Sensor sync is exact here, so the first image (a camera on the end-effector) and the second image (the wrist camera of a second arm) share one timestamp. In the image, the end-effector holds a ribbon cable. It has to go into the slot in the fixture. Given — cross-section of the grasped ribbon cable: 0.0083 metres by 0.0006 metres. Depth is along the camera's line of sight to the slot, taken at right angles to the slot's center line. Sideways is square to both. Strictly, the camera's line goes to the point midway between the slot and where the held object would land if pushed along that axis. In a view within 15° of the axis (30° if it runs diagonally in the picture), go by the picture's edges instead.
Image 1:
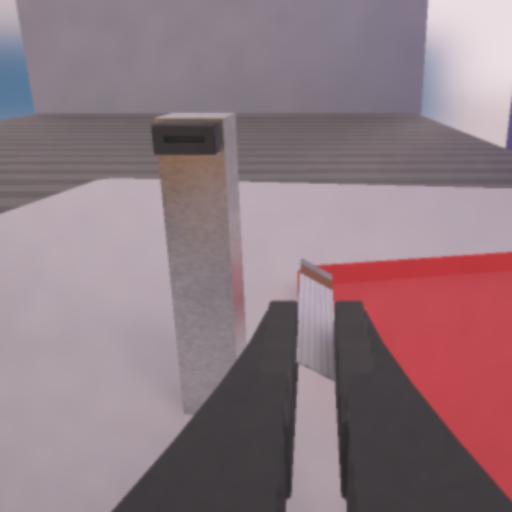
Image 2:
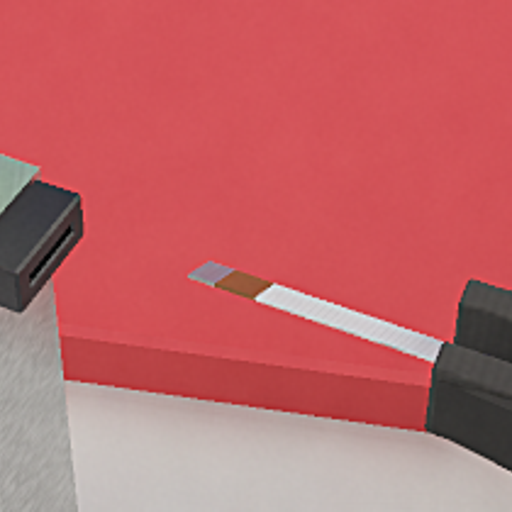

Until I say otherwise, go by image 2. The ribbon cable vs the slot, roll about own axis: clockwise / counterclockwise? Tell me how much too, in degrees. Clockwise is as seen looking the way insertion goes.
30° clockwise

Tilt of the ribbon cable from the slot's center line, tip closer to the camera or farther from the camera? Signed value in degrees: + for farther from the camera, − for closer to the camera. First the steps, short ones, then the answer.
Tip at (198, 269)
30 mm back along its center line: (403, 339)
If it were straight, that would be at (401, 340)
The difference has a component of 2.5 px farther from the camera
At about 1.58 px/mm, that's 2.5 / 1.58 = 1.6 mm
Its tail end leans asin(1.6 / 30) = 3° that way, so its tip points closer to the camera
Final answer: -3

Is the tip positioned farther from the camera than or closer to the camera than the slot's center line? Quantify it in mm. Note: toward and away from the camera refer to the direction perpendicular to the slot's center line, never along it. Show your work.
Image 2: tip at (198, 269), slot at (52, 253)
Image 1: tip at (316, 267), slot at (183, 139)
Let g be the gap along the axis, d the offset away from image 2's camera, and s the offset downward in image 2
s ≈ -4.2 mm
In image 2 it looks 20.0 mm out along the axis: 0.91 g + 0.42 d + 0.01 s = 20.0
In image 1 it looks 38.2 mm across the axis (down is positive): 0.95 d + 0.31 s = 38.2
Solving: g = 2.8 mm, d = 41.6 mm
Final answer: 41.6 mm farther

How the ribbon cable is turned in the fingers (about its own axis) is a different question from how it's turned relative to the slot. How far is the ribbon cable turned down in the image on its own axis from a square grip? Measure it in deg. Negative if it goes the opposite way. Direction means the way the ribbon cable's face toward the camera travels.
-30
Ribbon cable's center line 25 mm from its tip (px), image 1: (316, 309)
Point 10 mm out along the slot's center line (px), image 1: (171, 145)
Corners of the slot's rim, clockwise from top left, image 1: (162, 136), (203, 136), (203, 143), (163, 143)
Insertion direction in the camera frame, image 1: [0.04, -0.40, 0.92]
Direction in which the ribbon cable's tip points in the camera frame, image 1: [0.00, -0.43, 0.90]
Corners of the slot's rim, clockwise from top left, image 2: (72, 223), (73, 232), (32, 284), (31, 275)
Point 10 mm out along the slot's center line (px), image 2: (128, 280)
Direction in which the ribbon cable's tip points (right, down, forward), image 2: [-0.91, -0.23, 0.35]
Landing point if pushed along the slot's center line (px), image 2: (181, 263)
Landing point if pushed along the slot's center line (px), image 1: (316, 264)

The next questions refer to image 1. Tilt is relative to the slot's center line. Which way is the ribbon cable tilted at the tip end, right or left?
Left

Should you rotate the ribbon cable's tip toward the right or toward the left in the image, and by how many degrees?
Toward the right, 2°
